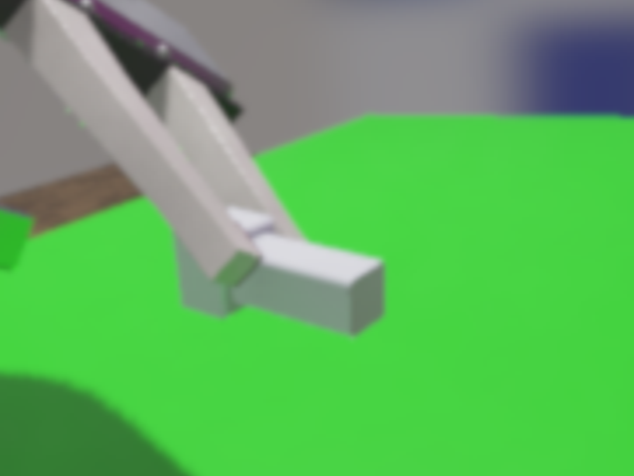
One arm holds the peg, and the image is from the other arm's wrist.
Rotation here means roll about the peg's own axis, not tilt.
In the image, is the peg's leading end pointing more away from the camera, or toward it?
toward
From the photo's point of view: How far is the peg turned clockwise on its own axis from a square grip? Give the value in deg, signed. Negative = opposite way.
-31
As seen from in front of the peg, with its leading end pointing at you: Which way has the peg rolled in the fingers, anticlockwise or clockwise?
anticlockwise
